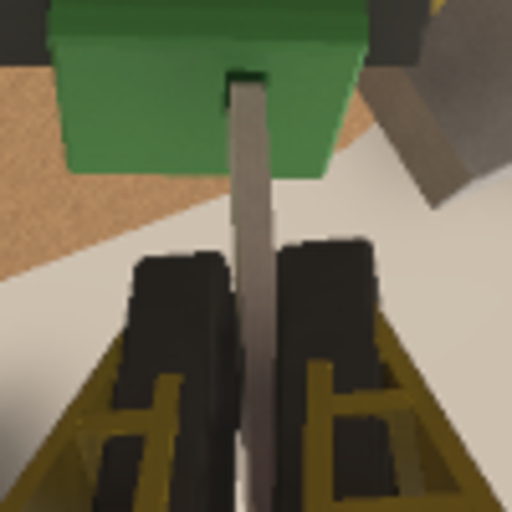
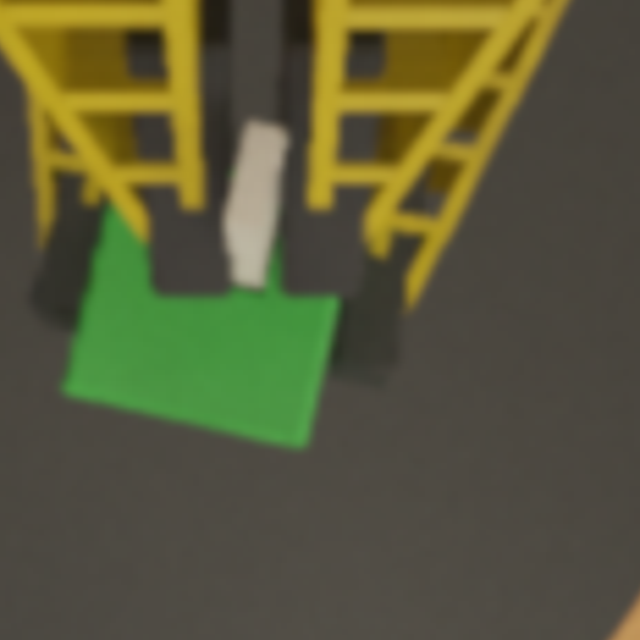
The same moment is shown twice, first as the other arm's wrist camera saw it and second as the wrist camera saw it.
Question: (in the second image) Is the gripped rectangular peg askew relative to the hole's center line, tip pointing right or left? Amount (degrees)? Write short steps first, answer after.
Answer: Tip at x=255, y=249
30 mm back along its center line: x=255, y=200
If it were straight, that would be at x=241, y=198
The difference has a component of 13.6 px right
At about 12.22 px/mm, that's 13.6 / 12.22 = 1.1 mm
Its back end leans asin(1.1 / 30) = 2° that way, so its tip points left
Answer: left, 2 degrees
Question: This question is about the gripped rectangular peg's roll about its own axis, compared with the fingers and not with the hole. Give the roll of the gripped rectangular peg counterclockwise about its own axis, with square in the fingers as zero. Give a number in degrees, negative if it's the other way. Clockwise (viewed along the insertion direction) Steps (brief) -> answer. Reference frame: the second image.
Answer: Across its tip, its midline runs from x=242, y=246 to x=268, y=251
Square in the fingers, that would run from x=242, y=249 to x=268, y=249
So it's rolled about 13° clockwise
Answer: -13
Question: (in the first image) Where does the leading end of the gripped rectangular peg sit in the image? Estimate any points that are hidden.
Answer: x=245, y=105
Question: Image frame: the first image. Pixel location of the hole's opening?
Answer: x=244, y=93
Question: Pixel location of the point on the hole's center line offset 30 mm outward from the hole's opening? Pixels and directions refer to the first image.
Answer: x=249, y=458
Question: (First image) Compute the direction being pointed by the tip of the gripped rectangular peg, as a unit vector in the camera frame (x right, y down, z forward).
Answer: [-0.03, -0.85, 0.52]
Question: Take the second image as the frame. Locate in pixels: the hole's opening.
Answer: x=255, y=251
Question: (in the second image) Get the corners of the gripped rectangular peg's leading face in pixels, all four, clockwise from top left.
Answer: x=250, y=211, x=276, y=217, x=260, y=287, x=234, y=281
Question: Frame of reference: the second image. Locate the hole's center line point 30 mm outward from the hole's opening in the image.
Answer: x=242, y=202
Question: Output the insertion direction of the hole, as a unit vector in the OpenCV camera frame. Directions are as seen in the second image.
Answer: [0.01, 0.15, 0.99]
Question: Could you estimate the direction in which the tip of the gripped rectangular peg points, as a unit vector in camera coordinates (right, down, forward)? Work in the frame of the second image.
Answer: [-0.02, 0.15, 0.99]
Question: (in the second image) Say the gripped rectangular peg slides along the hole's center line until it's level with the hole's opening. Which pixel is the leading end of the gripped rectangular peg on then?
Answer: x=256, y=250
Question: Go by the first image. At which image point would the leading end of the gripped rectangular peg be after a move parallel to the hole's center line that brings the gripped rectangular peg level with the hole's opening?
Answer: x=245, y=93
